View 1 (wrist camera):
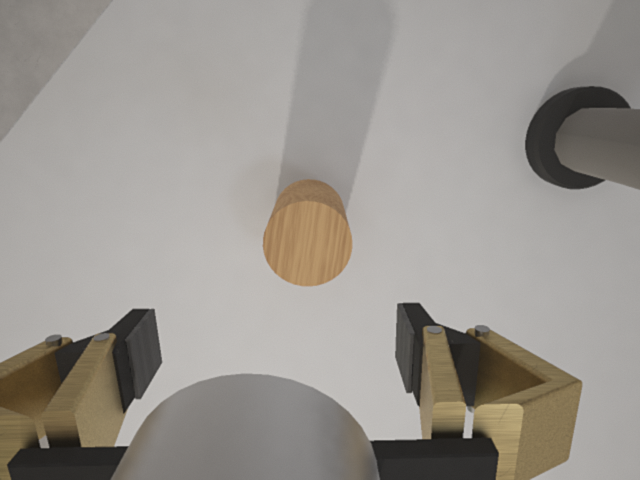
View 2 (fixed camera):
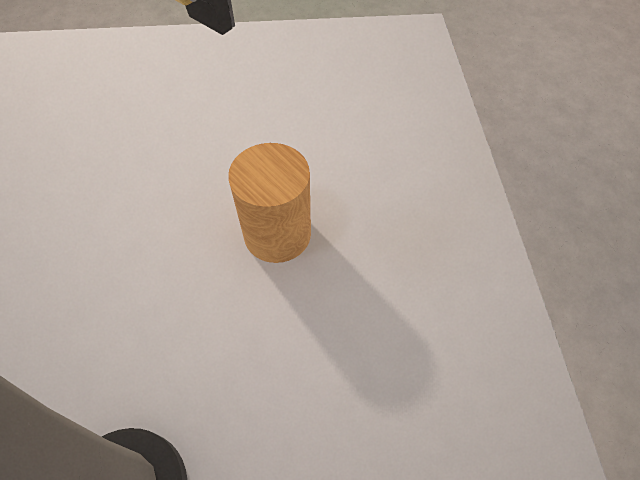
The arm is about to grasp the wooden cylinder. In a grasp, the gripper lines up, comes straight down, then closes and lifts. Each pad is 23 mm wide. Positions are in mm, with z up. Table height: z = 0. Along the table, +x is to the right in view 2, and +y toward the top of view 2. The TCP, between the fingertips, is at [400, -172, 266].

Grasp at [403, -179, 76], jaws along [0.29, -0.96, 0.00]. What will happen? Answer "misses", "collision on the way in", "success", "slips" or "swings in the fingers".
collision on the way in
